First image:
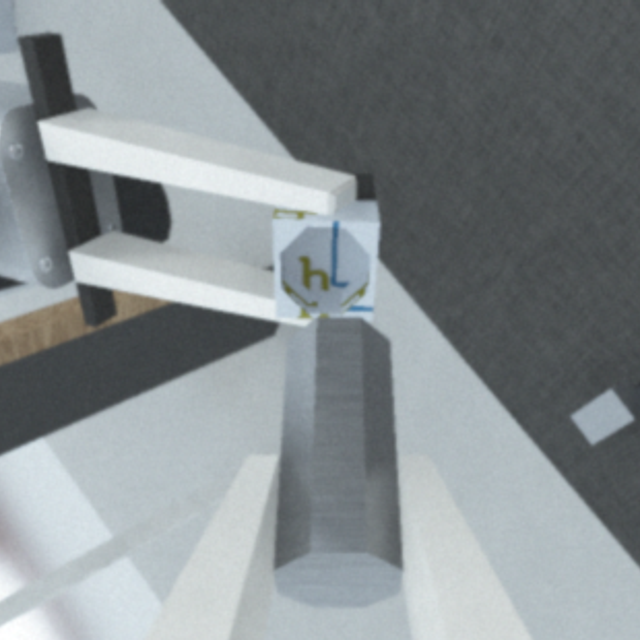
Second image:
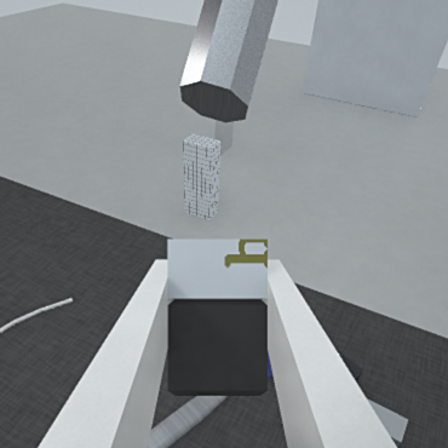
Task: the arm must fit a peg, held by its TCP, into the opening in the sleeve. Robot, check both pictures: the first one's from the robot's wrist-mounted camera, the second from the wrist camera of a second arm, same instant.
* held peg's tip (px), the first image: [338, 355]
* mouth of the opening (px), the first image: [325, 272]
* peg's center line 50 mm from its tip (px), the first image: [338, 553]
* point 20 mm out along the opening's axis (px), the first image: [324, 305]
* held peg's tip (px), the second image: [213, 103]
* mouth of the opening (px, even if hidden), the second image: [217, 246]
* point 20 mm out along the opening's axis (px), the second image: [217, 183]
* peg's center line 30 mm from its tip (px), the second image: [238, 16]
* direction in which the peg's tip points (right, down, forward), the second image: [-0.27, 0.96, -0.02]
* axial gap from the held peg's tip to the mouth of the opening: 47.4 mm
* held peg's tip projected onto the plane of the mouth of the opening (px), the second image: [213, 247]
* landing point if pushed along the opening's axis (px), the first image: [337, 268]

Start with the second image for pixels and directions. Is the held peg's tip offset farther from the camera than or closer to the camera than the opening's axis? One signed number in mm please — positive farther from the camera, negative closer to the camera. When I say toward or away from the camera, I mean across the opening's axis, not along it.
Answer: 3.4

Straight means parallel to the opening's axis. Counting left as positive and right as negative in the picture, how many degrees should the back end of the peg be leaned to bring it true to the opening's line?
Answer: 16°

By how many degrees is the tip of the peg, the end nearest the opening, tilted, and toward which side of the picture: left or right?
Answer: 16° to the left
